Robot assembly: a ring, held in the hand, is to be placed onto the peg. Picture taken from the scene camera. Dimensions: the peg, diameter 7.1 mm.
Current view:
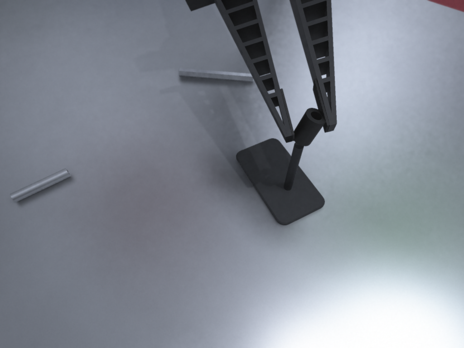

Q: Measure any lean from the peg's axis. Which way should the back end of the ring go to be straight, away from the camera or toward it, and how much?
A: Toward the camera, 8 degrees.
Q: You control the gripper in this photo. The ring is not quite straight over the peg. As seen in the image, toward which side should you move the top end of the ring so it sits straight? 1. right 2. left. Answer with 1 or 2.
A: 2
